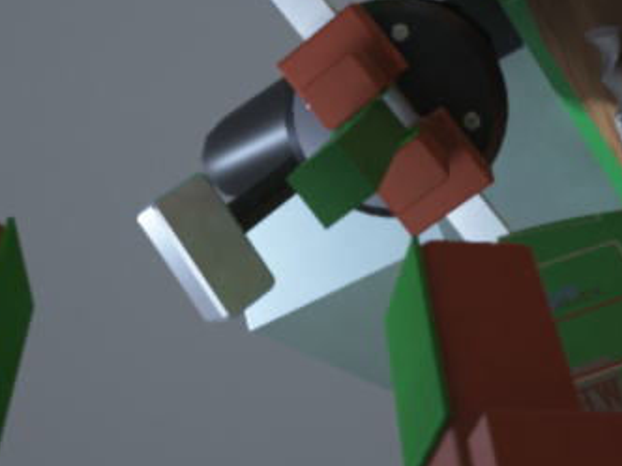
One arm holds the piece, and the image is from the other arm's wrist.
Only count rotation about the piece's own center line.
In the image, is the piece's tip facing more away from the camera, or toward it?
Toward
